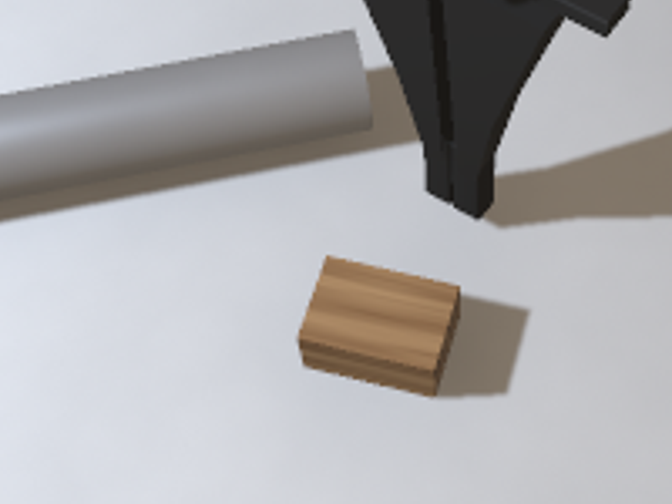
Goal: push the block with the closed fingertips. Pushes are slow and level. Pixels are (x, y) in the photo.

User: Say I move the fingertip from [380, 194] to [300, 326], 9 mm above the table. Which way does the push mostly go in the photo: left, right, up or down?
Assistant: down

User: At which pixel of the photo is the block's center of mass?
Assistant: [380, 326]

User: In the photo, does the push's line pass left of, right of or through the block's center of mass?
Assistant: Left of it

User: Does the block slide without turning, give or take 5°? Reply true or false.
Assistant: false
